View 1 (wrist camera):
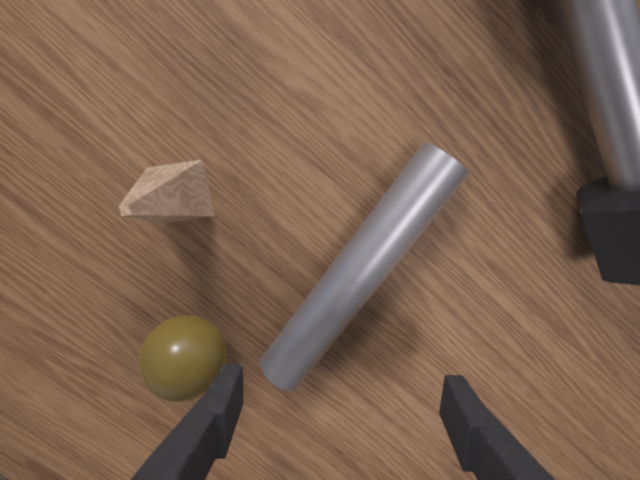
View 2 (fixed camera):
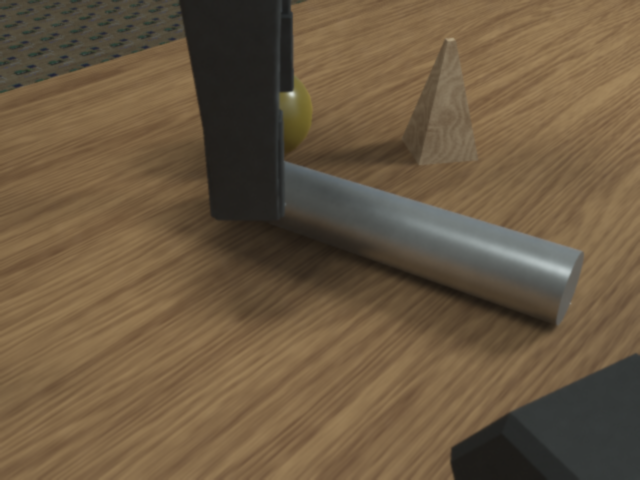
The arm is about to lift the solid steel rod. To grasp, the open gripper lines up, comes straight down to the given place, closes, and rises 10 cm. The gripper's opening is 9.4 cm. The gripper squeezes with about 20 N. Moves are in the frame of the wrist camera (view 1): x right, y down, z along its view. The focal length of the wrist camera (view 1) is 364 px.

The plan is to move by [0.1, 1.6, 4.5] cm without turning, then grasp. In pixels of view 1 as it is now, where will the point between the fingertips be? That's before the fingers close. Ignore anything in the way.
[339, 385]

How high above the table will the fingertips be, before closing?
0.8 cm

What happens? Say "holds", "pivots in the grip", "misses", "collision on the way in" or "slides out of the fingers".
slides out of the fingers
